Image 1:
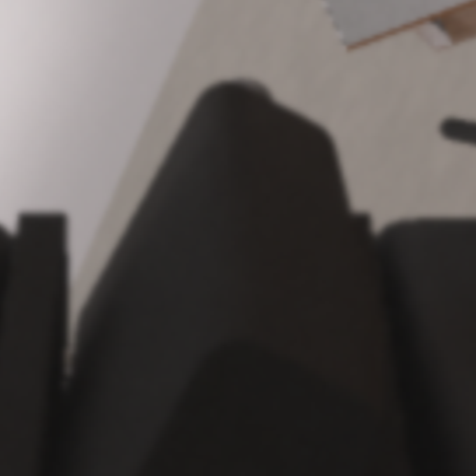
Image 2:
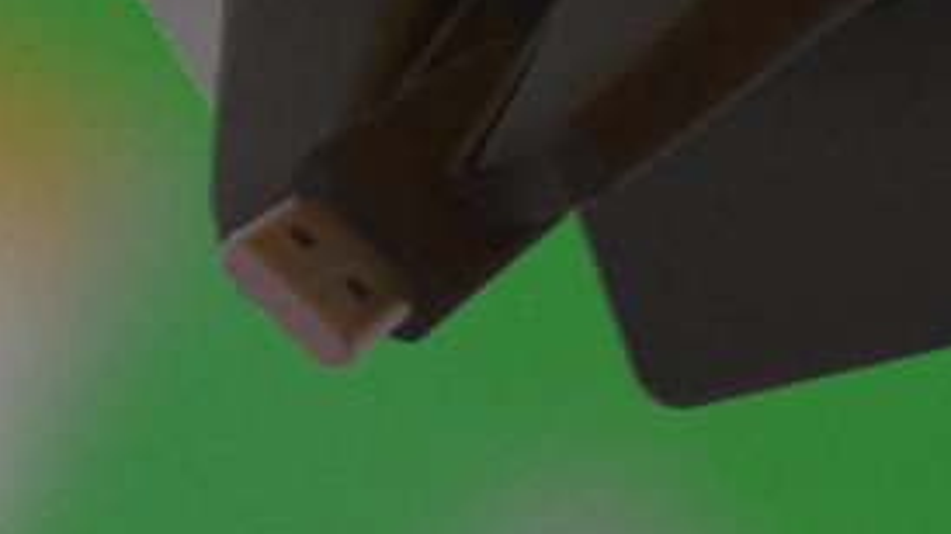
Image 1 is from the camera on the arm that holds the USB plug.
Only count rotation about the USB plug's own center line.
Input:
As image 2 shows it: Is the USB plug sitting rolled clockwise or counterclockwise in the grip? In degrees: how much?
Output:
28° counterclockwise

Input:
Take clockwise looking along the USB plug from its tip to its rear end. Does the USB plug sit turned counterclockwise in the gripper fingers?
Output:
Yes

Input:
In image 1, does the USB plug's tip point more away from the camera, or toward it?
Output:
Away
